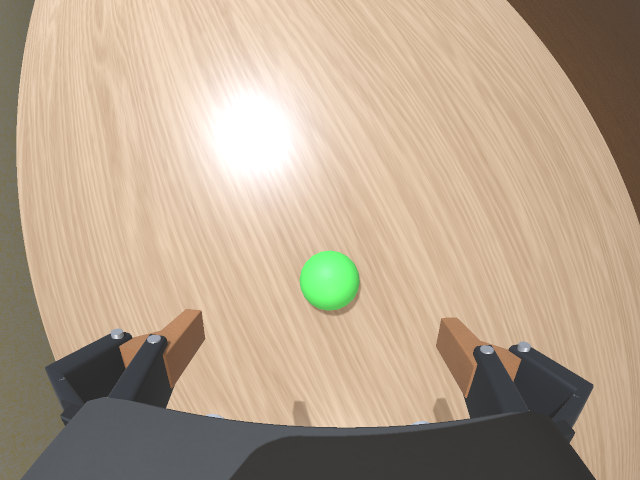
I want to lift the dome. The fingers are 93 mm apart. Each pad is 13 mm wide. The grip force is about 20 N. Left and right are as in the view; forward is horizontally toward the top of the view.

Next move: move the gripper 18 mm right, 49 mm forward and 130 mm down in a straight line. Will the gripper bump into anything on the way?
Yes
